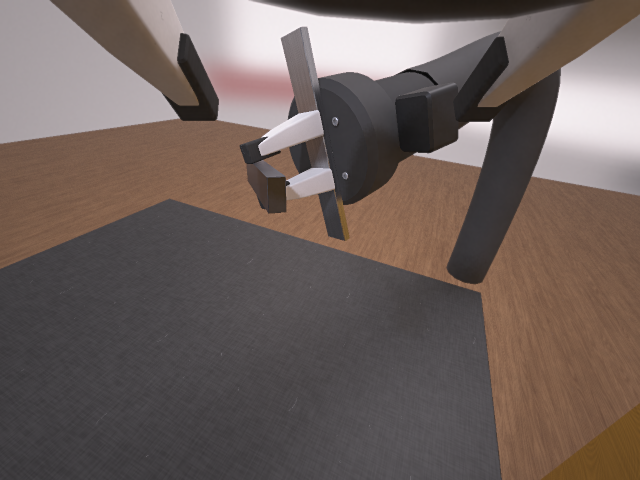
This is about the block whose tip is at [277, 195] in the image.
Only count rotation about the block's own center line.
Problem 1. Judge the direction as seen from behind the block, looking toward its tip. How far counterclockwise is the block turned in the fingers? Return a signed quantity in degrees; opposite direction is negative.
15
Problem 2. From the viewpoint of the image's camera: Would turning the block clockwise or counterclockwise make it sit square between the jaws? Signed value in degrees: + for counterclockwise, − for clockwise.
15
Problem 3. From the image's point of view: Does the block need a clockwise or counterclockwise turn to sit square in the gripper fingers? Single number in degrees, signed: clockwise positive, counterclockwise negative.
-15
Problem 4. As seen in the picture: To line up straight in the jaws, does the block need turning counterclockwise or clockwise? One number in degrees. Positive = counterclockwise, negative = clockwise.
15
